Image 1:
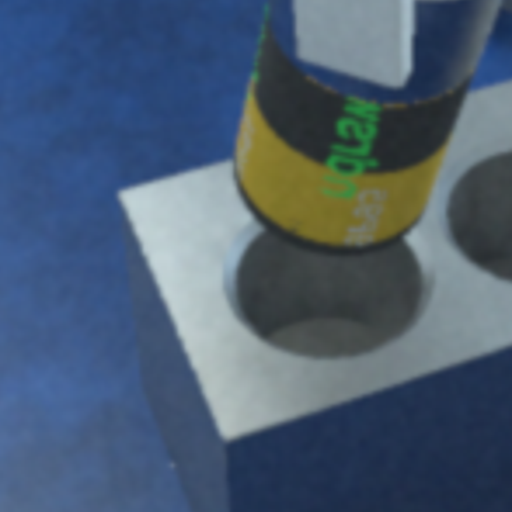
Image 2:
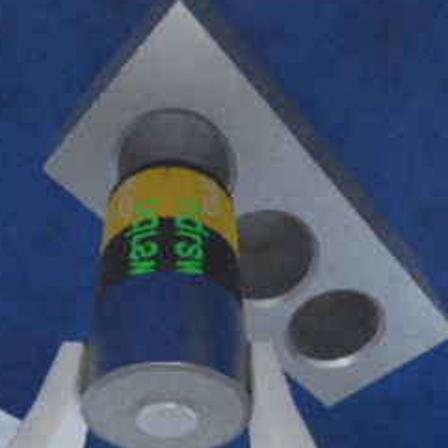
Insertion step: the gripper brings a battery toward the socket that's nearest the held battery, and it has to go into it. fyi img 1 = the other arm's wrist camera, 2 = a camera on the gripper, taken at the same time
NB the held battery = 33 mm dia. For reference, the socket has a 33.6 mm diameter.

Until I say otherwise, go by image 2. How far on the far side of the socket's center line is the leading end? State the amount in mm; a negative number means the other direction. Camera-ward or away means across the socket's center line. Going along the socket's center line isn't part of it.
0.2
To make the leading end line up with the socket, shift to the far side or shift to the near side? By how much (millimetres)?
Near side, 0.2 mm
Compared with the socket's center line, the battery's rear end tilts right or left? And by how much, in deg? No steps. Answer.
Right, 2 degrees
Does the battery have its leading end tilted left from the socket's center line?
Yes
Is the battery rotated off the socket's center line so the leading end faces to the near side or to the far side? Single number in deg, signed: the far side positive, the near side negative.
-10
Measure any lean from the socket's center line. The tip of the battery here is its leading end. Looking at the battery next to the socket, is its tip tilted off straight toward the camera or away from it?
Its tip is tilted off toward the camera.
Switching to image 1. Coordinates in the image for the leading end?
[331, 177]
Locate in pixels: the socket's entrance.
[329, 273]
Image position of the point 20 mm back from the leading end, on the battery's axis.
[353, 100]
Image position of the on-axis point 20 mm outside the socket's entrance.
[330, 199]
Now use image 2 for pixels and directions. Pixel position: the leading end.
[170, 216]
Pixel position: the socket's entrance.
[173, 175]
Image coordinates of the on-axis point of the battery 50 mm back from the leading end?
[167, 370]
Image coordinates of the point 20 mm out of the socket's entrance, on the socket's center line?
[171, 206]
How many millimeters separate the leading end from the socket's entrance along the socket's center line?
25.5 mm
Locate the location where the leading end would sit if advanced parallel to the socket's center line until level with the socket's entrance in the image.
[173, 176]
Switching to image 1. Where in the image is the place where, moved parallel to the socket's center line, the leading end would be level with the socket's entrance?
[330, 273]
